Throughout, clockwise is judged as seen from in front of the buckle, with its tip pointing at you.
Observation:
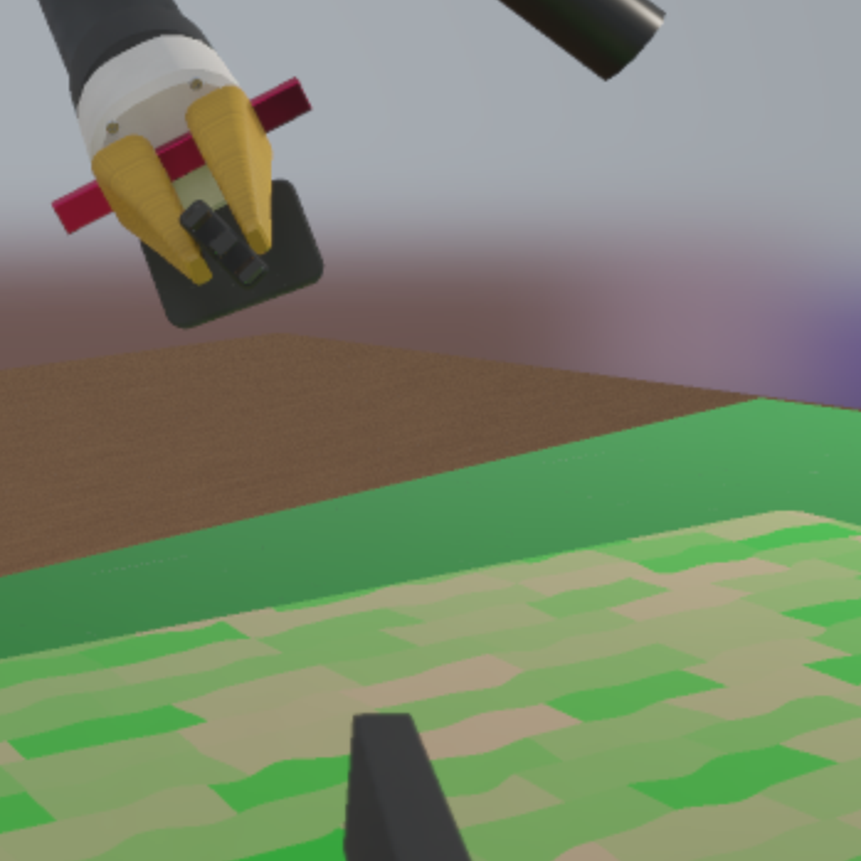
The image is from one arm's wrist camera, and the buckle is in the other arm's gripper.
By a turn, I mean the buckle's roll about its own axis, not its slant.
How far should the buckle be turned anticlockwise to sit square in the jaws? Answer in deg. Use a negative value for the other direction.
-17
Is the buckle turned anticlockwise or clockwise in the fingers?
Anticlockwise
